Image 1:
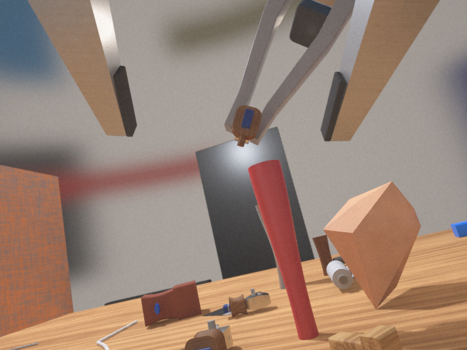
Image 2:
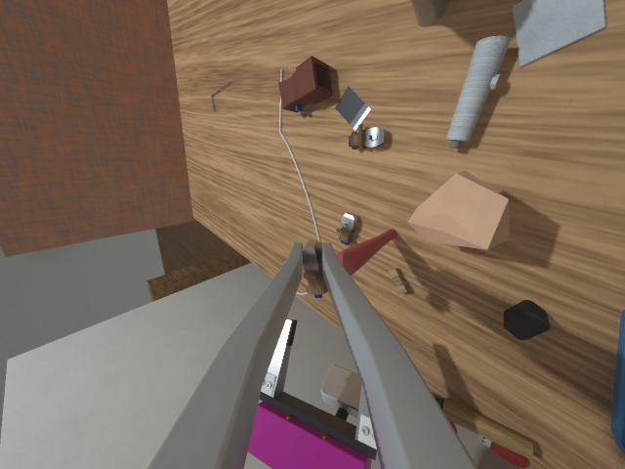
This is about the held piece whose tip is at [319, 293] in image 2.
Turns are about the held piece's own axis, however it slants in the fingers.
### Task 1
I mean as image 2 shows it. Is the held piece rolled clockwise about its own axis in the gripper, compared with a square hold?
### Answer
Yes
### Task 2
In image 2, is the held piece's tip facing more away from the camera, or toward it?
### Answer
Away
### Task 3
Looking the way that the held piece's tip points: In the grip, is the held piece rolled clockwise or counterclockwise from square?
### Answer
Clockwise
